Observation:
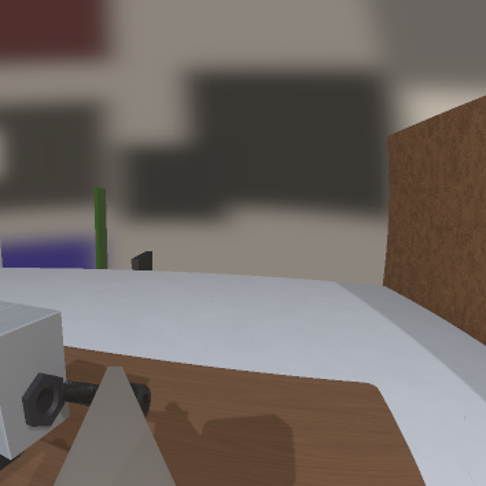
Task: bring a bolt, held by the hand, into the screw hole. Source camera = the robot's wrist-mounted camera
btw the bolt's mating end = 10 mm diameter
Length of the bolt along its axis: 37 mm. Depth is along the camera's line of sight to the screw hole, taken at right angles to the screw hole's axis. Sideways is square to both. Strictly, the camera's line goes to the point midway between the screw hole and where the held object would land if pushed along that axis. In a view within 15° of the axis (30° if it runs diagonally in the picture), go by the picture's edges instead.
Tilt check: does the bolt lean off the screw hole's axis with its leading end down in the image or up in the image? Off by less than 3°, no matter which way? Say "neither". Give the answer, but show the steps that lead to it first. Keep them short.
Leading end at (66, 390)
30 mm back along its center line: (129, 401)
If it were straight, that would be at (126, 409)
The difference has a component of 8.6 px up in the image
At about 2.47 px/mm, that's 8.6 / 2.47 = 3.5 mm
Its tail end leans asin(3.5 / 30) = 7° that way, so its leading end points down in the image
=> Down

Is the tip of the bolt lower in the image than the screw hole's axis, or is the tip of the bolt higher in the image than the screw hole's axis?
Higher

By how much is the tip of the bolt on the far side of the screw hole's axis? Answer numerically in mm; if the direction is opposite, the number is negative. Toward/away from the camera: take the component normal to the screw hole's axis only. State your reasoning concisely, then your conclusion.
Leading end at (66, 390), screw hole at (47, 401)
Gap along the axis ≈ 2.4 mm
Pushed straight in, it lands at (62, 389)
Its miss has a component of 10.3 px away from the camera
Scale that way ≈ 1.36 px/mm
Offset = 10.3 / 1.36 = 7.6 mm
=> 7.6
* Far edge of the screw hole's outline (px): (55, 404)
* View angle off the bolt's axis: 58°
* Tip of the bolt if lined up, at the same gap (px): (51, 403)
